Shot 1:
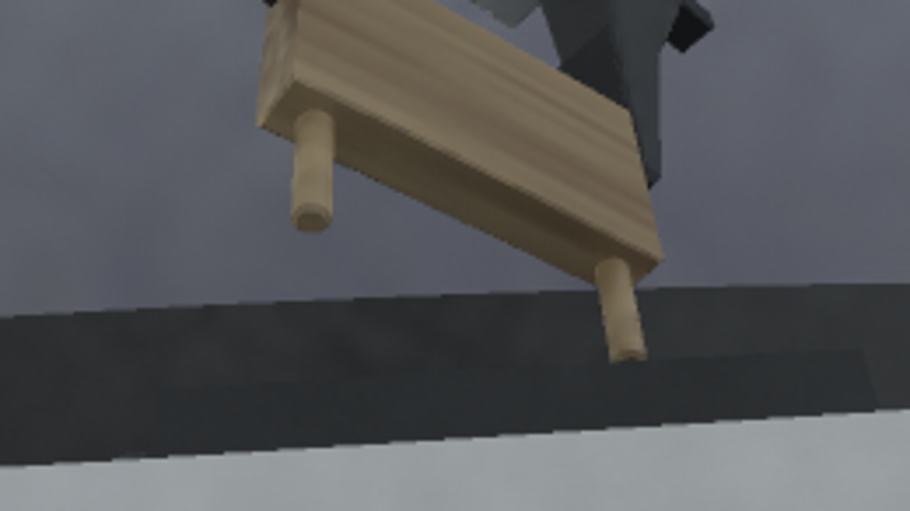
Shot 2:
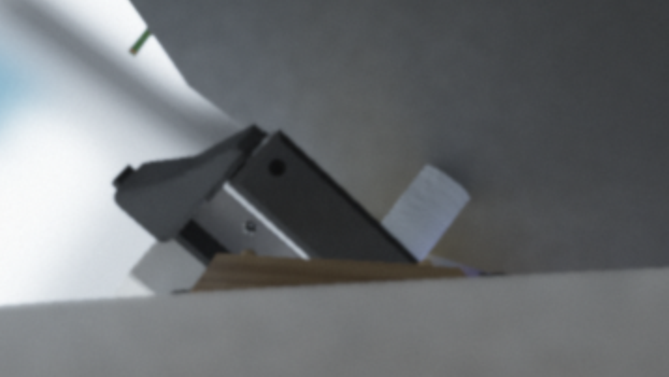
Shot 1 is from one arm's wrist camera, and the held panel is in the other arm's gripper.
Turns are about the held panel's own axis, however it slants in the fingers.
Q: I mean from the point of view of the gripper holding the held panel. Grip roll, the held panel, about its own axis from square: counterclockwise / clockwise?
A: Clockwise
